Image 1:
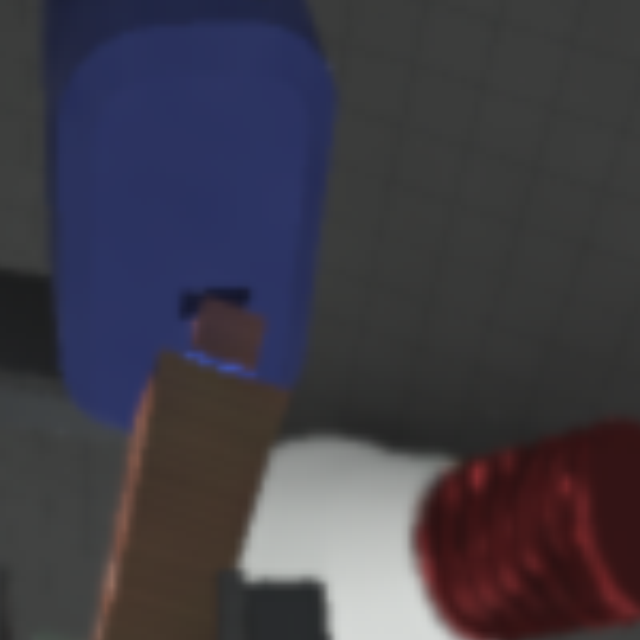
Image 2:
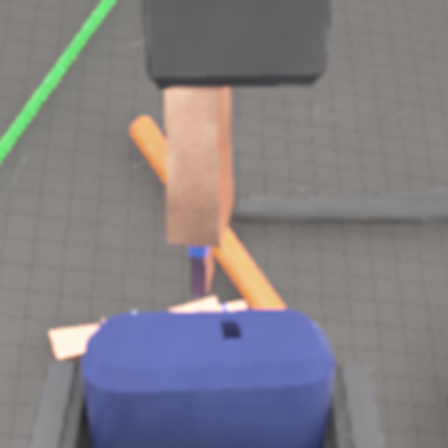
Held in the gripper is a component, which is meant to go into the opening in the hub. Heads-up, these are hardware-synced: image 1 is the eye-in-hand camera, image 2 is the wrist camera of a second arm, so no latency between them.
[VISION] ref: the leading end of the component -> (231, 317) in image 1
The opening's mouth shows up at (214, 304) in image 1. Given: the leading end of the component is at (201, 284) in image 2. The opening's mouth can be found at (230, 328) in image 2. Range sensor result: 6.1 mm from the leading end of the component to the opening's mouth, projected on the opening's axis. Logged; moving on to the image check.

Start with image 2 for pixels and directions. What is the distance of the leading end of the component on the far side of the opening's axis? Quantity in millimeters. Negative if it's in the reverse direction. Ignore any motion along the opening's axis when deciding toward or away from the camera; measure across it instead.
-0.2
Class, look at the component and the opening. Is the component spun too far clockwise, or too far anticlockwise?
clockwise
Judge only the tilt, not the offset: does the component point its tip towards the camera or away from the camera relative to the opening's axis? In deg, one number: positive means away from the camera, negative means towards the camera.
16
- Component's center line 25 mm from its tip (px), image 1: (166, 598)
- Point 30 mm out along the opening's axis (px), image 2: (236, 49)
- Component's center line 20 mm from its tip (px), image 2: (198, 117)
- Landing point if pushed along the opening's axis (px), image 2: (202, 329)
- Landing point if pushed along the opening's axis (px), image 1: (218, 258)
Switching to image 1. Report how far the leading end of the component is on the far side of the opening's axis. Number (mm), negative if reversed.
-3.4
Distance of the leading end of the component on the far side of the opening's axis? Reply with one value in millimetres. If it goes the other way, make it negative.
-3.4
